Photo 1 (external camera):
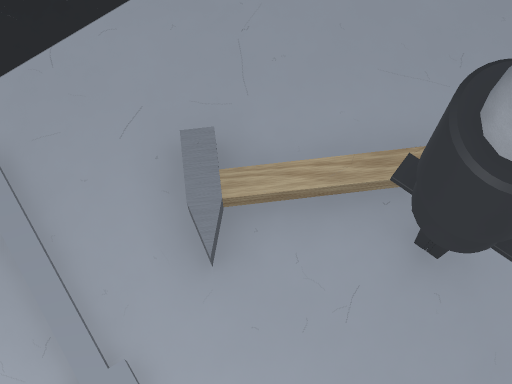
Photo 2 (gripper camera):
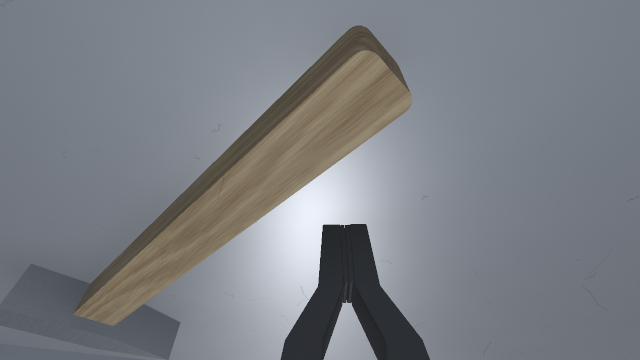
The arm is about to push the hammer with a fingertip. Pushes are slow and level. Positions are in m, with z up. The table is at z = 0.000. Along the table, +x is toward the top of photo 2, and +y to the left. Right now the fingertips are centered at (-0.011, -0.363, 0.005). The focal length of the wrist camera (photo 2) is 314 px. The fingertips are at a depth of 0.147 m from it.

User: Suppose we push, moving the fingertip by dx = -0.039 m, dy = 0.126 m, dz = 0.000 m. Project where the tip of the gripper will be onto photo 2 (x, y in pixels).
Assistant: (111, 279)

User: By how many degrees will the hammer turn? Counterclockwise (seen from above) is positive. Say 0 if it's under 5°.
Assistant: 36
